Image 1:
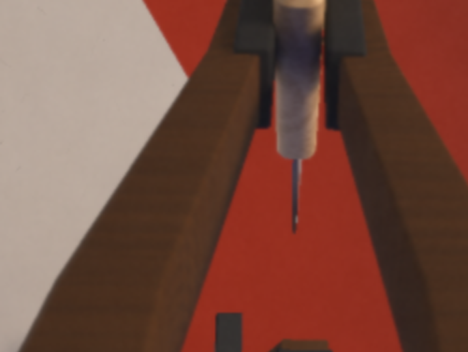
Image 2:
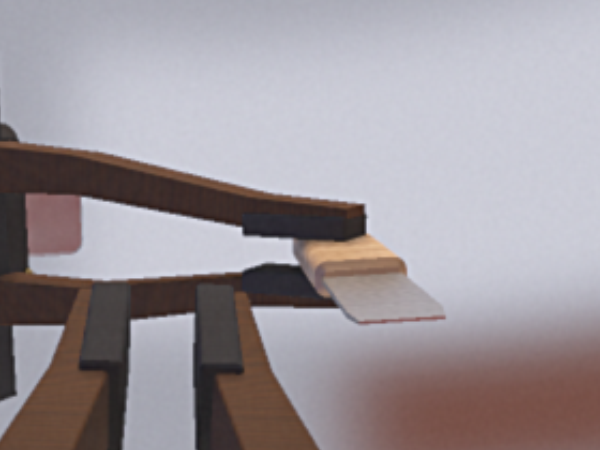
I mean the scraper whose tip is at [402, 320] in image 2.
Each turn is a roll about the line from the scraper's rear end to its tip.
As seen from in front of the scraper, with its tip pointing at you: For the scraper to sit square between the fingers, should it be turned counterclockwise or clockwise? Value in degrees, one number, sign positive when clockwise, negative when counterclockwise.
3
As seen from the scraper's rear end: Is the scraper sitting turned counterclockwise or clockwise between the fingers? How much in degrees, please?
clockwise, 3 degrees
